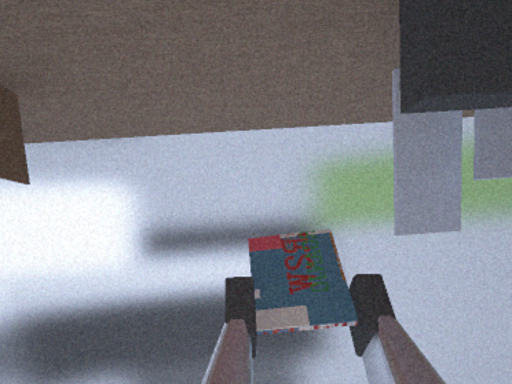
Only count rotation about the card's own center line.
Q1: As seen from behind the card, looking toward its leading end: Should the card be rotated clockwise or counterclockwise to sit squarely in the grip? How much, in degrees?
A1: Clockwise, 6°
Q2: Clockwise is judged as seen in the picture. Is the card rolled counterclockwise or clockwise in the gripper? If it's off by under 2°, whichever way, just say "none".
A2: Counterclockwise
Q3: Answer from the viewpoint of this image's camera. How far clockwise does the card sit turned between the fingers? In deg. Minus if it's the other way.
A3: -6
